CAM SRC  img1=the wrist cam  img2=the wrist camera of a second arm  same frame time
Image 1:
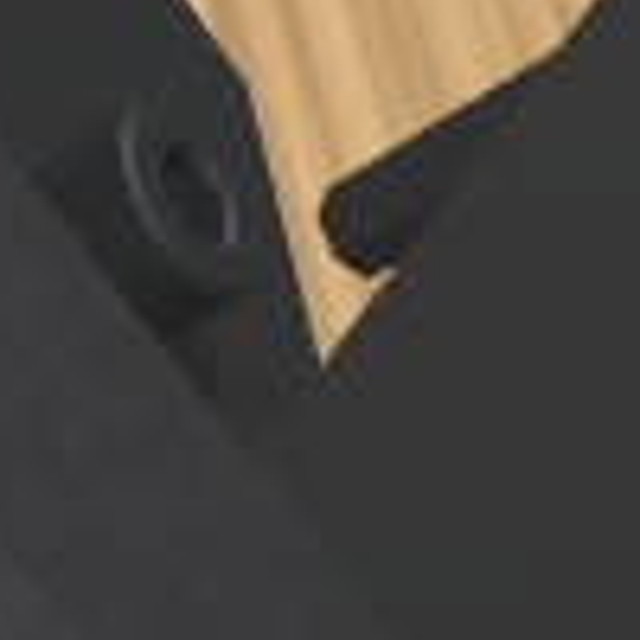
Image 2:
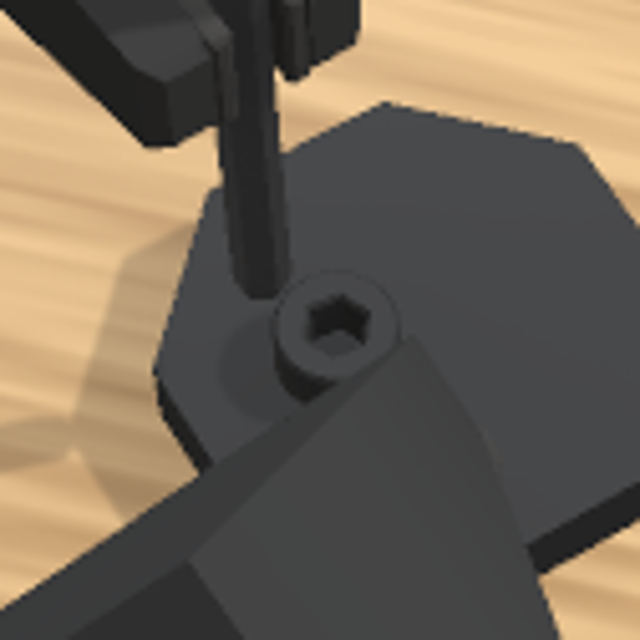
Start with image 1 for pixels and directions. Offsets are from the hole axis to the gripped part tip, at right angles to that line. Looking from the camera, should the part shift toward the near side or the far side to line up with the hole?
Far side
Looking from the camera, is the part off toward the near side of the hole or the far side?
Near side
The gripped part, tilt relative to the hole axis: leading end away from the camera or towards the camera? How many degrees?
0°
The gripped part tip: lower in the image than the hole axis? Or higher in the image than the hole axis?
Lower
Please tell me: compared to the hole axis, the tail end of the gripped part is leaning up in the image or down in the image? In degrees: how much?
0°
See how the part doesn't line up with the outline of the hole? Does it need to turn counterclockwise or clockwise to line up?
counterclockwise
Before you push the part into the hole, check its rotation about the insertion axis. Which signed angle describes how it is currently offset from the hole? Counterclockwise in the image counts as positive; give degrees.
-19°
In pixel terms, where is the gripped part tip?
(343, 237)
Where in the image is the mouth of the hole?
(199, 193)
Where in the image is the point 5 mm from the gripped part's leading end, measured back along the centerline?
(428, 185)
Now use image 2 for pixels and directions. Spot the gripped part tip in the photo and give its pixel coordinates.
(262, 278)
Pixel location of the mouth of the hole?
(336, 325)
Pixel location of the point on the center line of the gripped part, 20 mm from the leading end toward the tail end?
(250, 156)
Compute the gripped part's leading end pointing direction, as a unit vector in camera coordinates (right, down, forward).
[-0.06, 0.40, 0.91]
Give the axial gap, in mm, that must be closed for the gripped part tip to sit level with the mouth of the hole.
6.6 mm
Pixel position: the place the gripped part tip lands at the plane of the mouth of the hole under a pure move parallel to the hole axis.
(266, 315)
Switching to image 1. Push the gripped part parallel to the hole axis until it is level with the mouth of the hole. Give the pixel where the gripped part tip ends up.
(232, 304)
